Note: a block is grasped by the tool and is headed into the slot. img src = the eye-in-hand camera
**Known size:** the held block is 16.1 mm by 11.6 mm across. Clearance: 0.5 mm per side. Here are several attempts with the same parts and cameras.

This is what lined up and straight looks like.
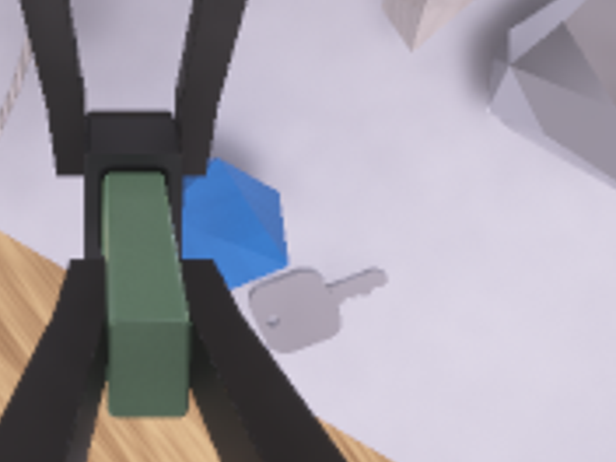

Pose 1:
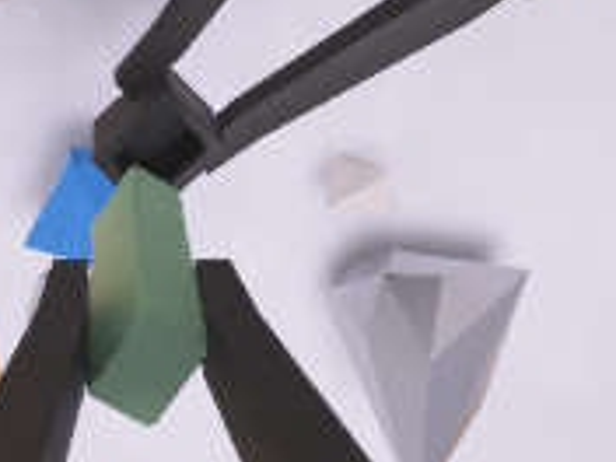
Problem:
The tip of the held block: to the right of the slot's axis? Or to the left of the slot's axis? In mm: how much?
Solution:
6 mm left

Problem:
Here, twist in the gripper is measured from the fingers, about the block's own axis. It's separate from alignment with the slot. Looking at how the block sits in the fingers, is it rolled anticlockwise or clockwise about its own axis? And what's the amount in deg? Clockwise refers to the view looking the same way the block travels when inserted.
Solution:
31.4° clockwise

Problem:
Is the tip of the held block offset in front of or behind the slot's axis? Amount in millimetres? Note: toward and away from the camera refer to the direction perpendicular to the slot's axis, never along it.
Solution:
1 mm behind

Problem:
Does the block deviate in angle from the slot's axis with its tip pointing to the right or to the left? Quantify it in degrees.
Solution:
0.4° right

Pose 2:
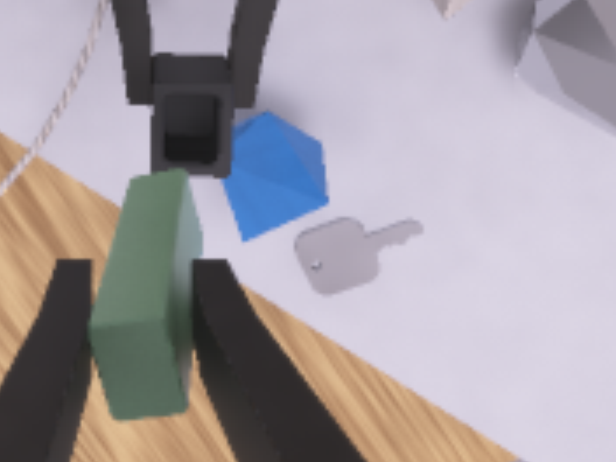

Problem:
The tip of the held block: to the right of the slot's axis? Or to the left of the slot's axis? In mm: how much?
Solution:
6 mm left

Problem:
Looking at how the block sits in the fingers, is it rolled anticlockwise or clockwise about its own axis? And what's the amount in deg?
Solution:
15.1° anticlockwise

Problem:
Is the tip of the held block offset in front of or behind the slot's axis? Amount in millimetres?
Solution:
1 mm behind

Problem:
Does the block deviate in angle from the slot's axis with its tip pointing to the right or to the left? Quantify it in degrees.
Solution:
5.2° right

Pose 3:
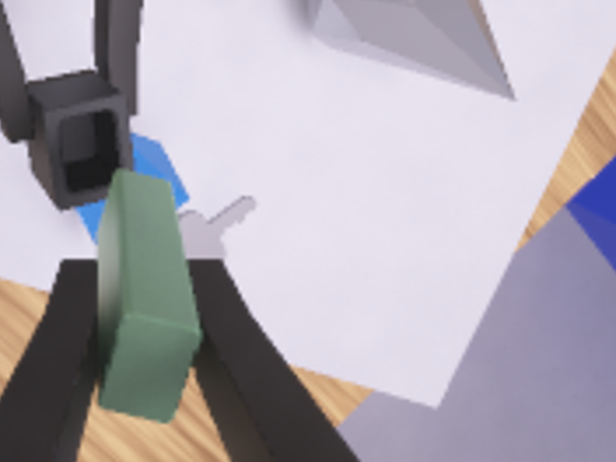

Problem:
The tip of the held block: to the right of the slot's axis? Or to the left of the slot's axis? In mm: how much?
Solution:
1 mm right

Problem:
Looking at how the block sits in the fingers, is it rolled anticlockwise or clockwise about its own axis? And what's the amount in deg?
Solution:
14.9° clockwise

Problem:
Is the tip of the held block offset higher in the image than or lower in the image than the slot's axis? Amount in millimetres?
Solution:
4 mm lower

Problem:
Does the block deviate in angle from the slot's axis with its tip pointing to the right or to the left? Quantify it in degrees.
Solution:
17.3° right

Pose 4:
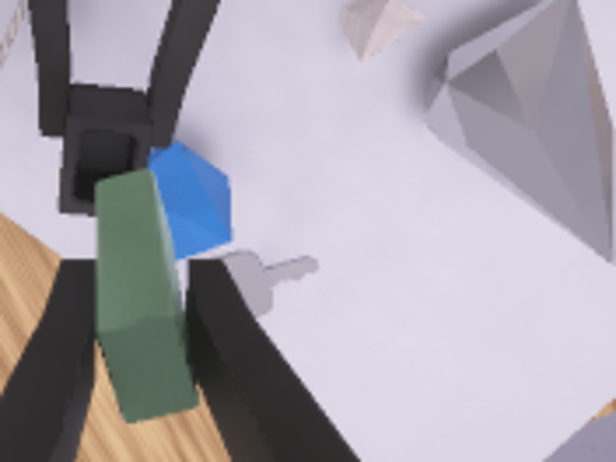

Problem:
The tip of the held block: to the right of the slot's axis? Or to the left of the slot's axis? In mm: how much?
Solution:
5 mm right

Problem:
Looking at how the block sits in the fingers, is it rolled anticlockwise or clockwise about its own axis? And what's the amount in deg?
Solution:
15.8° anticlockwise

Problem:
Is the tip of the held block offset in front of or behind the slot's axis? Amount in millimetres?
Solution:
3 mm in front

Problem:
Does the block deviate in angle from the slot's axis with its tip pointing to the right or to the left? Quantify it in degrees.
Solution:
0.5° right
